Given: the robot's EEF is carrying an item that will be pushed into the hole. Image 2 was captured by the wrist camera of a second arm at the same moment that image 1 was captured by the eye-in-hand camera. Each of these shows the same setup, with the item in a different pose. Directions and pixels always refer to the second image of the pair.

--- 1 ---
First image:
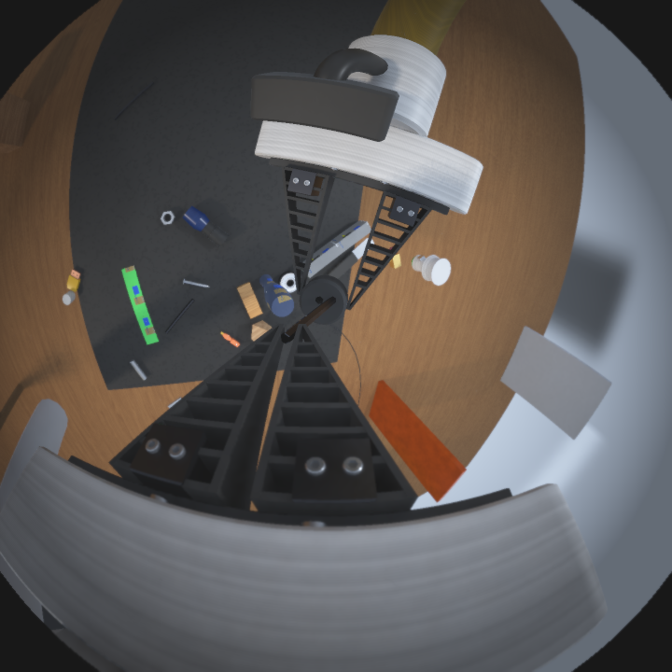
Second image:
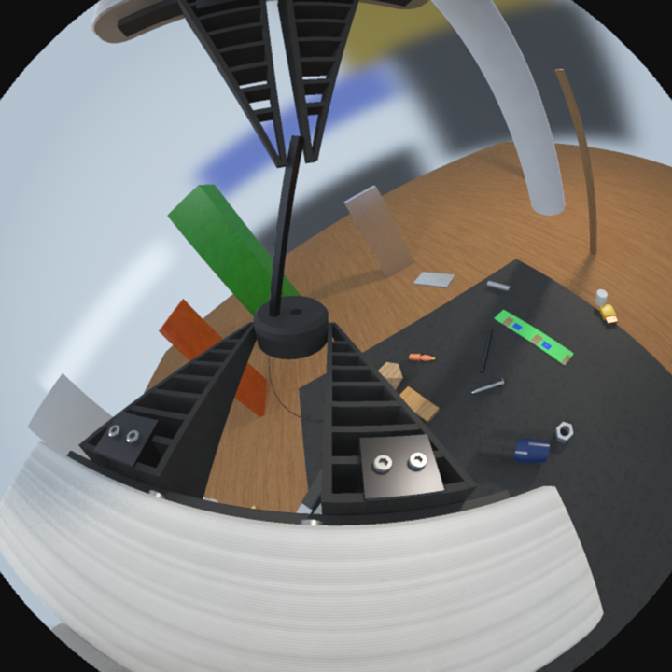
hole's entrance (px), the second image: (295, 311)
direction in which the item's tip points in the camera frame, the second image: [-0.19, 0.80, 0.57]
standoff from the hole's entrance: 0.6 mm

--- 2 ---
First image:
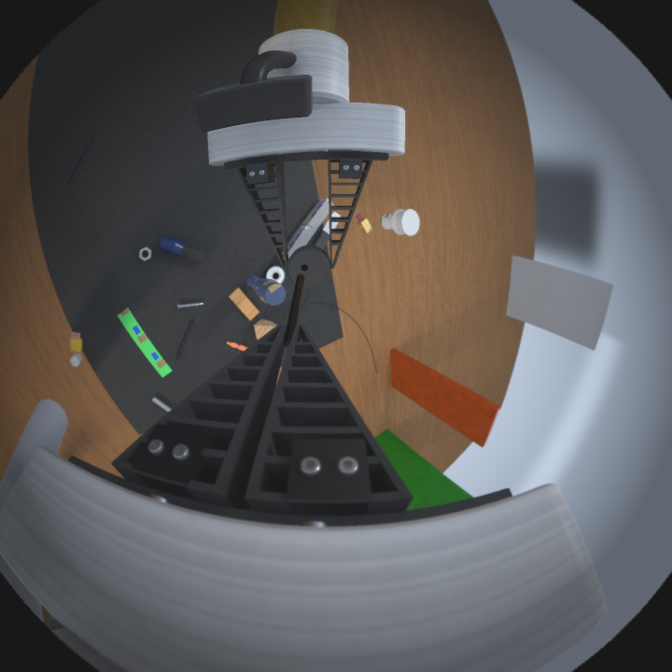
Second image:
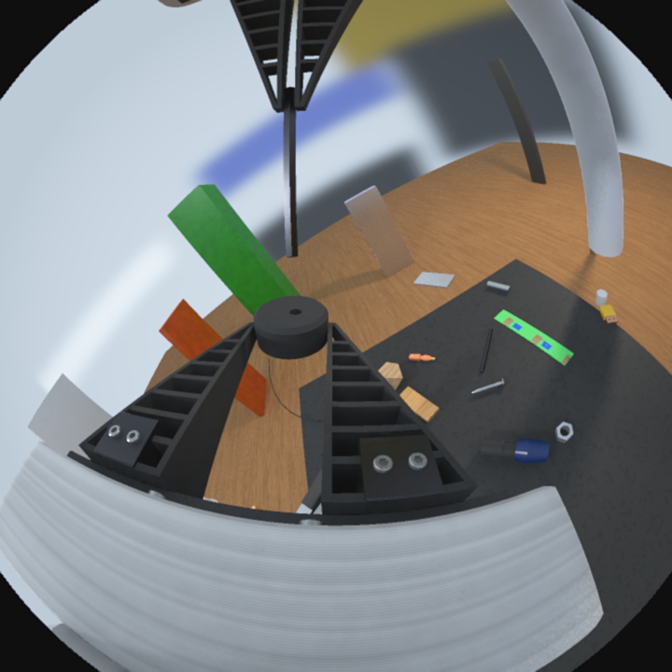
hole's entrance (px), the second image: (295, 311)
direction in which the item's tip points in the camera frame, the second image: [0.00, 0.90, 0.45]
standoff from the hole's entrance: 27.8 mm

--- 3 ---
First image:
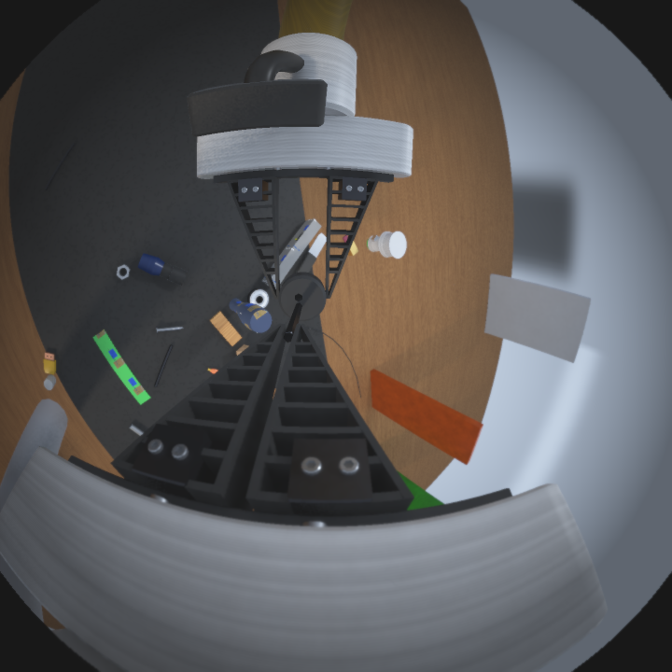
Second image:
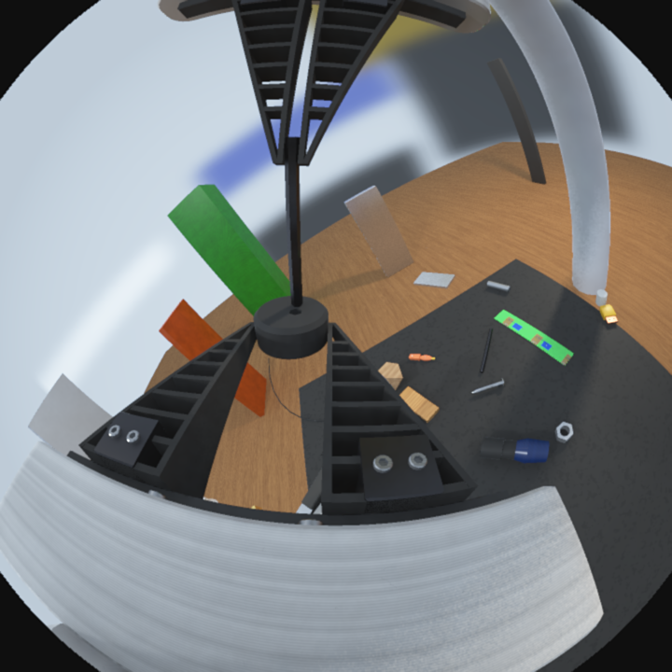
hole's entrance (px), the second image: (295, 311)
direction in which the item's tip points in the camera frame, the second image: [-0.04, 0.74, 0.67]
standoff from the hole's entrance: 0.5 mm
